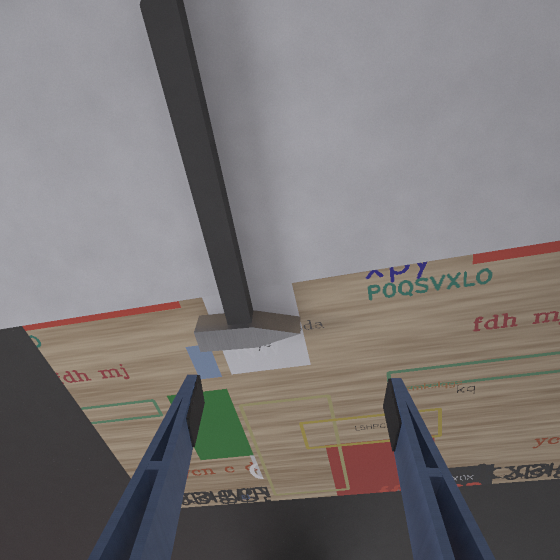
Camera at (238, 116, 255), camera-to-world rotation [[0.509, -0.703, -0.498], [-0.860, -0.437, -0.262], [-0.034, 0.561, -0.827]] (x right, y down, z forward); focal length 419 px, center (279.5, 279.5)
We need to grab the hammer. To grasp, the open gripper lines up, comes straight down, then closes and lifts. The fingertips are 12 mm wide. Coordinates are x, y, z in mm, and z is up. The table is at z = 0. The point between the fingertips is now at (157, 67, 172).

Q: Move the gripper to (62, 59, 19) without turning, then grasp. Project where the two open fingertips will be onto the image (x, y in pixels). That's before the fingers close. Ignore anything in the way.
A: (197, 301) and (271, 302)

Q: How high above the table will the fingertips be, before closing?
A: 19 mm

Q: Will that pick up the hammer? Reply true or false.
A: false

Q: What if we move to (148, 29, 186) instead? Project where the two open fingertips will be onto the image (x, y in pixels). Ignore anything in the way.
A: (297, 486) and (476, 491)

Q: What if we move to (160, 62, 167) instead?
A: (225, 374) and (403, 377)

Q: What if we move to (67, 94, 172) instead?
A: (41, 497) and (178, 501)

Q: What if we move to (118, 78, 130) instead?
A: (159, 353) and (286, 355)

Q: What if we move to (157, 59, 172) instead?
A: (227, 399) and (407, 402)

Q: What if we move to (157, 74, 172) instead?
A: (180, 380) and (365, 383)

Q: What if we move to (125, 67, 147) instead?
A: (180, 384) and (320, 386)

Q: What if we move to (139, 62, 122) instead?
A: (218, 323) and (346, 325)
